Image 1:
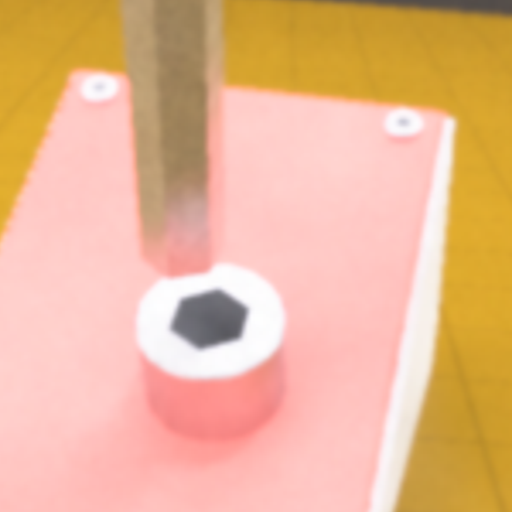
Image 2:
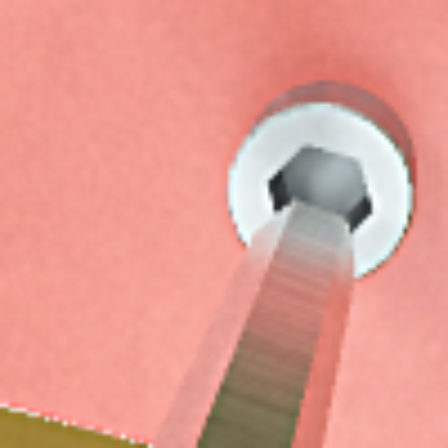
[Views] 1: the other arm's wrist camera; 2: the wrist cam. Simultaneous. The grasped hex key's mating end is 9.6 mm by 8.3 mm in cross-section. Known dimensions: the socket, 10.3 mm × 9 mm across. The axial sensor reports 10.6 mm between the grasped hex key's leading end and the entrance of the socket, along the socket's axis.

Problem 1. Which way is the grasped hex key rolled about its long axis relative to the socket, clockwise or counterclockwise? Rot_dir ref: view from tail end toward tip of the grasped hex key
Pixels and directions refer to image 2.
Clockwise

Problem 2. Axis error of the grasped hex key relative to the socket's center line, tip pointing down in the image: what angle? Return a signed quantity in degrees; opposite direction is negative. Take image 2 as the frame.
2

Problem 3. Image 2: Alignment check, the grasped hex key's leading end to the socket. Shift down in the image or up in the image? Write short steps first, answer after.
Tip at (305, 251), socket at (320, 197)
Gap along the axis ≈ 10.6 mm
Pushed straight in, it lands at (313, 221)
Its miss has a component of 24.3 px down in the image
Scale that way ≈ 10.43 px/mm
Offset = 24.3 / 10.43 = 2.3 mm
Answer: Up

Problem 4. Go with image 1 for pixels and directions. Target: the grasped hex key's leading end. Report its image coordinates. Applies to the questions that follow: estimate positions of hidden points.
(183, 254)

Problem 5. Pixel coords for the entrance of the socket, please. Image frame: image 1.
(209, 318)

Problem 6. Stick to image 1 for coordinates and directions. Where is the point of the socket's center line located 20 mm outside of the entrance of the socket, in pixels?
(198, 197)

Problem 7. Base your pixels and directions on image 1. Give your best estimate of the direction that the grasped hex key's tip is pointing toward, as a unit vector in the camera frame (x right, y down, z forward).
[-0.01, 0.63, 0.77]

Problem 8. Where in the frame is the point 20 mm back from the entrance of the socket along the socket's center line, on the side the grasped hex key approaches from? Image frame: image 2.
(304, 253)

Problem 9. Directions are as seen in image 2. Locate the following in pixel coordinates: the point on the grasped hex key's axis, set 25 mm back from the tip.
(281, 324)

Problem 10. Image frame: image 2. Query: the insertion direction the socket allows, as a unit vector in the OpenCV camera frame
[0.02, -0.29, 0.96]

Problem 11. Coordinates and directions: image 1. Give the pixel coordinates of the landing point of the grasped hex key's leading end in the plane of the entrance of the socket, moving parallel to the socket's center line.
(189, 315)
